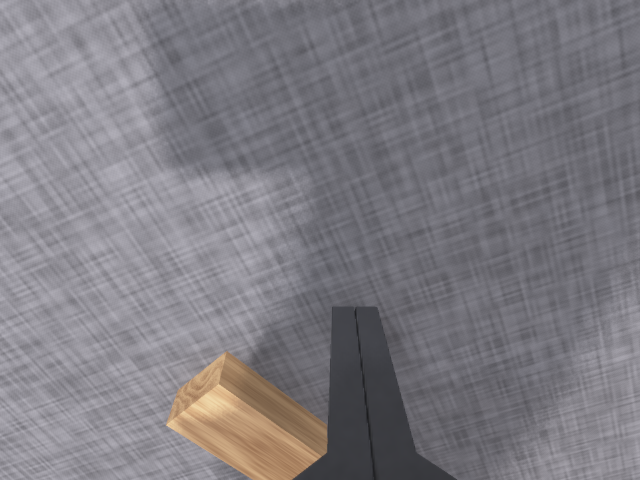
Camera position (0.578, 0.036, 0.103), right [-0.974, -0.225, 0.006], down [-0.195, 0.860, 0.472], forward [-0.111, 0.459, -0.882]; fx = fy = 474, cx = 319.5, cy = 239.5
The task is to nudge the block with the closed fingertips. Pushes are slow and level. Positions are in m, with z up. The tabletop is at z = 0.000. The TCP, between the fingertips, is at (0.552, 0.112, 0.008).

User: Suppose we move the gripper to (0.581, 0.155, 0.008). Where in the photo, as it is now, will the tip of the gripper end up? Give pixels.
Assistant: (216, 437)

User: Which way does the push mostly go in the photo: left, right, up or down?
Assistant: left

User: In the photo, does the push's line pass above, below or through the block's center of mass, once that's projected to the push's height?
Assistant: Above it

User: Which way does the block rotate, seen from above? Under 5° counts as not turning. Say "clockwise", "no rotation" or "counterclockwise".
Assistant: counterclockwise

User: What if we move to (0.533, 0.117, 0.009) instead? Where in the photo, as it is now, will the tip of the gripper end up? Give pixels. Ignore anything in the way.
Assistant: (415, 370)
